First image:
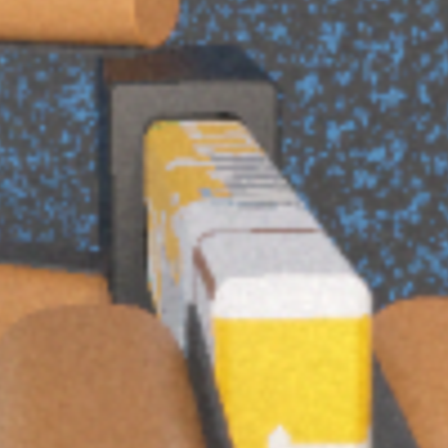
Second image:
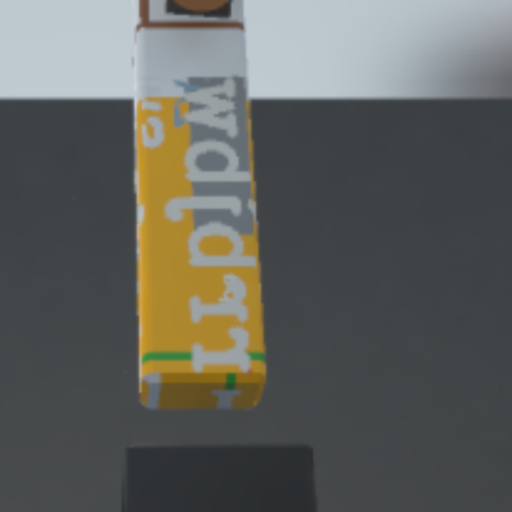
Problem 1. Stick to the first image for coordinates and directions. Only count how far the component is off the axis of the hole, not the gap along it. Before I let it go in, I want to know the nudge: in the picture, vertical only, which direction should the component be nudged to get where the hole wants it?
Down

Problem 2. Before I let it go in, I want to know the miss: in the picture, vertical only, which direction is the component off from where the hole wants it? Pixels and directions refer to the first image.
Up

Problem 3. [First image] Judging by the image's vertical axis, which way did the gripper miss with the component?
Up
